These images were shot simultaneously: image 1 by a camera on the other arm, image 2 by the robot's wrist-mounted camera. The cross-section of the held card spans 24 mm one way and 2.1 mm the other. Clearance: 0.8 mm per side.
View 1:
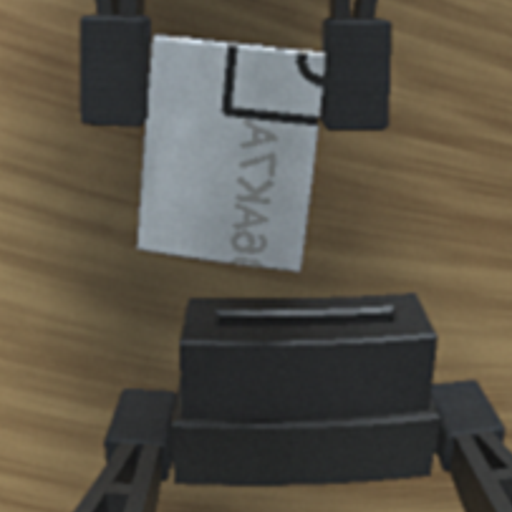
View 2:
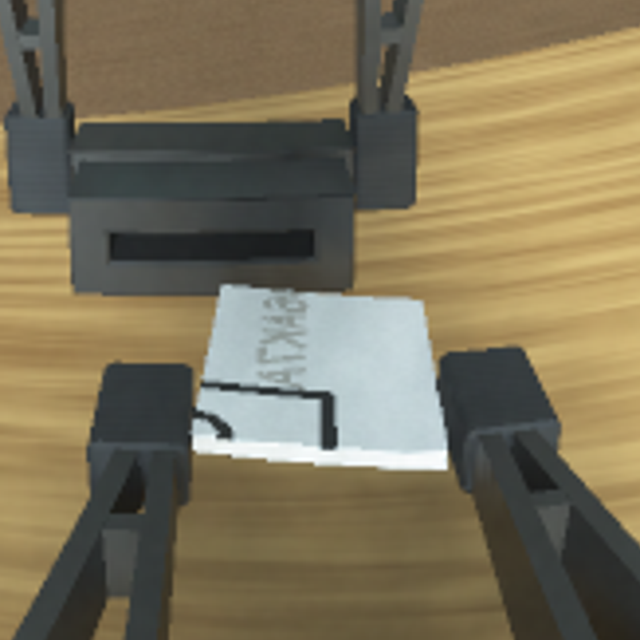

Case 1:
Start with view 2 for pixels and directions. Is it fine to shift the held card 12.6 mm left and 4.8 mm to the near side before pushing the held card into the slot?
No. Tilt the held card's back end 6 degrees right, pivoting on its leading end. Turn it 6 degrees counterclockwise, as seen from its back end. Then make that move, and slide it straight in.
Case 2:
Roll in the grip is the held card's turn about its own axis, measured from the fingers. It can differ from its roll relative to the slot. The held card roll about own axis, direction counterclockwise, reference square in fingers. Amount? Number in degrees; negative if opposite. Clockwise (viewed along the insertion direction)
-6
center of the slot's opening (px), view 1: (306, 317)
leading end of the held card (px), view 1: (218, 258)
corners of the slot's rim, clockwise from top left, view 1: (219, 312), (391, 308), (395, 320), (218, 324)
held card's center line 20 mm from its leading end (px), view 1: (231, 129)
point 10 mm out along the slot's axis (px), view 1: (308, 257)
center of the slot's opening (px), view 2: (212, 249)
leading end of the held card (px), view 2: (321, 300)
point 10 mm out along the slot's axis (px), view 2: (212, 283)
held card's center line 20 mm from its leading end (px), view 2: (320, 389)
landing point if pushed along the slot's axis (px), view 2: (315, 271)
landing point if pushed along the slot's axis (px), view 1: (219, 306)
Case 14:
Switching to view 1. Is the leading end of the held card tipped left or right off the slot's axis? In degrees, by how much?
5 degrees left
